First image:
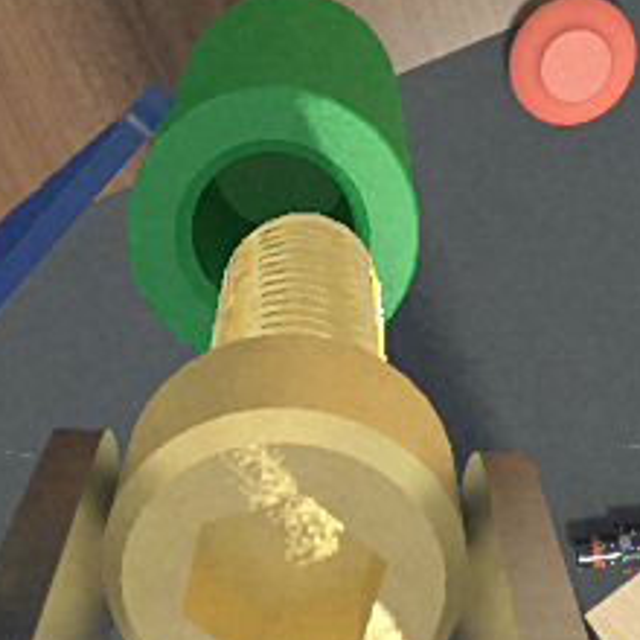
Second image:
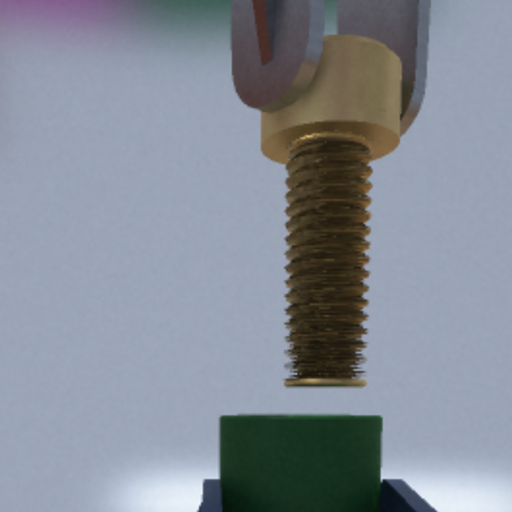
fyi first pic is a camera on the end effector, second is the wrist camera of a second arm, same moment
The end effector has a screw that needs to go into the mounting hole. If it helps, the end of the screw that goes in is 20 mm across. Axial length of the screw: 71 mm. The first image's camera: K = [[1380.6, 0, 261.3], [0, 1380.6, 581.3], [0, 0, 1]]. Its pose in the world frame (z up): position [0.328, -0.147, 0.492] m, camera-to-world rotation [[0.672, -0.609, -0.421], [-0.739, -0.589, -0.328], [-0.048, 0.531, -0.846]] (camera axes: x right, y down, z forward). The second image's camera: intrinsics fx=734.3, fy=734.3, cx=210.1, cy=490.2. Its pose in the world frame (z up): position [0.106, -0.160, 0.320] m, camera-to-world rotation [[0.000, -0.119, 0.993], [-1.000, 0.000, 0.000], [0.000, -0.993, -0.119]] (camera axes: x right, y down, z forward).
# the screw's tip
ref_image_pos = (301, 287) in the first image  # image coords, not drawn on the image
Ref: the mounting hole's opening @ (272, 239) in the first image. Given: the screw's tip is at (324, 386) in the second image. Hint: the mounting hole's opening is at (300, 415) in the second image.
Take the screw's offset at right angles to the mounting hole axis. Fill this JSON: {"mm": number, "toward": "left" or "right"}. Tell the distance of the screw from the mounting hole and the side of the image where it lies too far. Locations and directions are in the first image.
{"mm": 4, "toward": "right"}

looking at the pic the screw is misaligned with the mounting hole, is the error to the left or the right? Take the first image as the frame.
to the right
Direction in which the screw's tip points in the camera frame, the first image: [0.05, -0.53, 0.85]
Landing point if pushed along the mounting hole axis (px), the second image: (324, 415)
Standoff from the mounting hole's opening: 7 mm
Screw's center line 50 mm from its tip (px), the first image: (290, 469)
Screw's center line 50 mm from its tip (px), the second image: (328, 164)
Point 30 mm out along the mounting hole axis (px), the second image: (301, 285)

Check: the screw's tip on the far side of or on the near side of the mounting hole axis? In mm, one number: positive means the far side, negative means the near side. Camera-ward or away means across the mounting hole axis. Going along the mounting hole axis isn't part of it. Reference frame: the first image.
4
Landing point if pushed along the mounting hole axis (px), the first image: (302, 269)

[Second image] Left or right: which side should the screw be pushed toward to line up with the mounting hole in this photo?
left

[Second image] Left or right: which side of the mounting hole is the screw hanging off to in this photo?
right

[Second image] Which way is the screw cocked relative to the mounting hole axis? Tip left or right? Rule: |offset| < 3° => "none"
none
